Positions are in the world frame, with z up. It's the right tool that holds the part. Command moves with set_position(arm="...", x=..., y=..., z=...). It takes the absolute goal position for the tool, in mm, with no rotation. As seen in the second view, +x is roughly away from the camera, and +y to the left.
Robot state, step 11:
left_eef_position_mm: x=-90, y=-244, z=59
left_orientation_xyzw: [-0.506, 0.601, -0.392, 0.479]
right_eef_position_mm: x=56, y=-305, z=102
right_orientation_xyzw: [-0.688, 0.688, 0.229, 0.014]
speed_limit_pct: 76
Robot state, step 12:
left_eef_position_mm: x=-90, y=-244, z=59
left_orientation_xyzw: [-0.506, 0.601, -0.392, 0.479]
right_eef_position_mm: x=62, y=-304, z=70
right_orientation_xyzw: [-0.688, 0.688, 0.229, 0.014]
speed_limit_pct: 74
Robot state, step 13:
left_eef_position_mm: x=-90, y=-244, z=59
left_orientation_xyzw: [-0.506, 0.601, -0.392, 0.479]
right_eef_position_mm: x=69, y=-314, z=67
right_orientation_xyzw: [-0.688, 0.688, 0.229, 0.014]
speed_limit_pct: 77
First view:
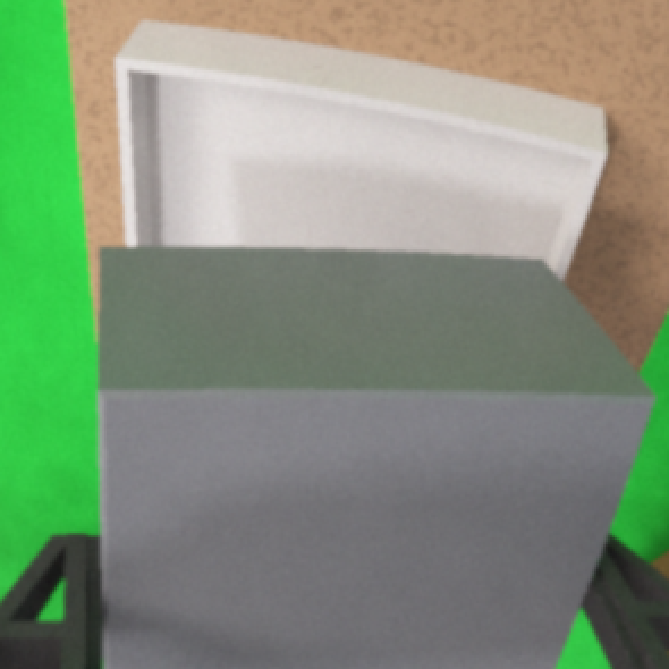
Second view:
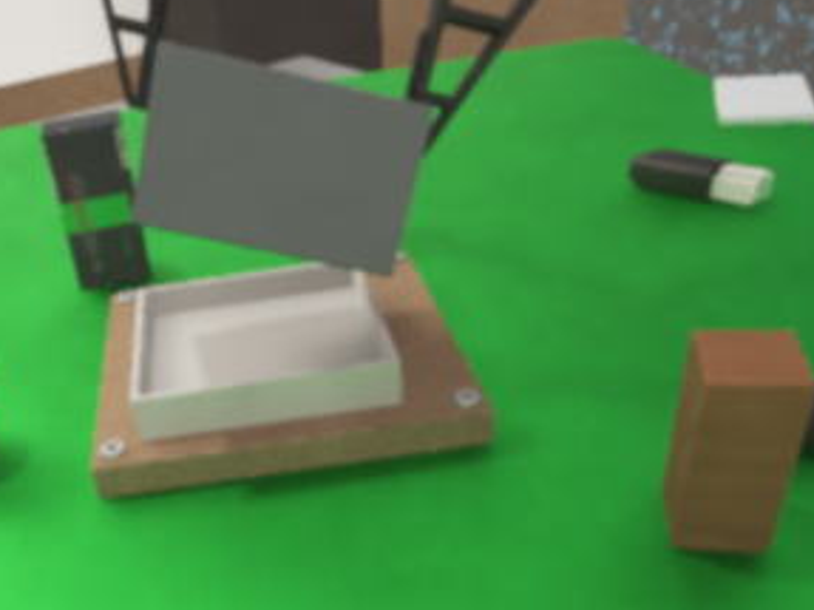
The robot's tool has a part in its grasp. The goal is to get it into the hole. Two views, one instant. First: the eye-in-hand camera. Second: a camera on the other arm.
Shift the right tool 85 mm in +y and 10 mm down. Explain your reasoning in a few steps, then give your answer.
Now at x=69, y=-314, z=67
Move by x=0, y=85, z=-10
x: 69 + 0 = 69
y: -314 + 85 = -229
z: 67 - 10 = 57
So: set_position(arm="right", x=69, y=-229, z=57)
